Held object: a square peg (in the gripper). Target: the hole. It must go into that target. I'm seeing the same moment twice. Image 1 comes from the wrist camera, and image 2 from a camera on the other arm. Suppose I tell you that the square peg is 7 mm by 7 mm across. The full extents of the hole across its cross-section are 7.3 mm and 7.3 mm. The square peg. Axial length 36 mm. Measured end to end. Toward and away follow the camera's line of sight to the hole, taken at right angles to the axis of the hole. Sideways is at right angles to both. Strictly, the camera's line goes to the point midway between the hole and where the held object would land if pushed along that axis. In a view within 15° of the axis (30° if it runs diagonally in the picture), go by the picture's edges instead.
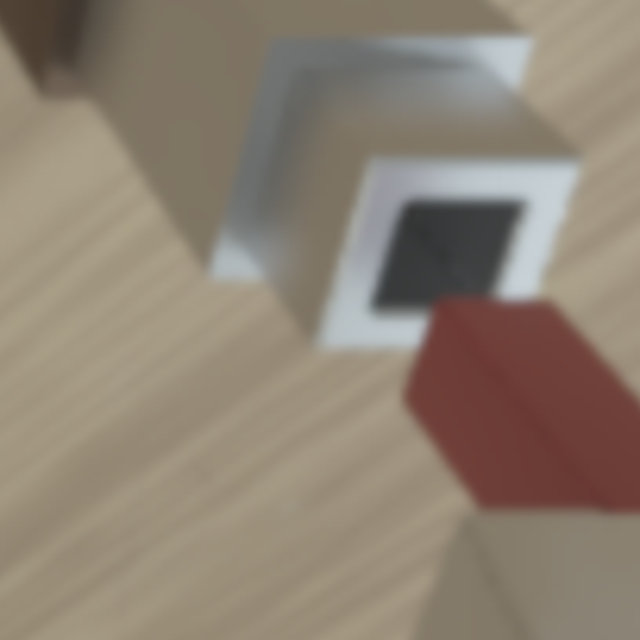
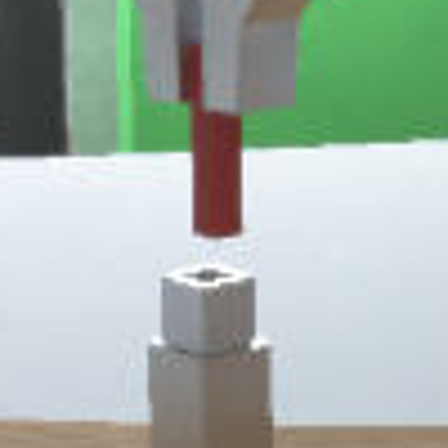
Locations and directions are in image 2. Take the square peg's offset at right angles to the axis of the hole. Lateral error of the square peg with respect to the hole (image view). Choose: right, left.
Right
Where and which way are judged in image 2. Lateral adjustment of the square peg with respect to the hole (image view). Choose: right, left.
Left
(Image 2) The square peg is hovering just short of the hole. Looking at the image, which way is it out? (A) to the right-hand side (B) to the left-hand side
A
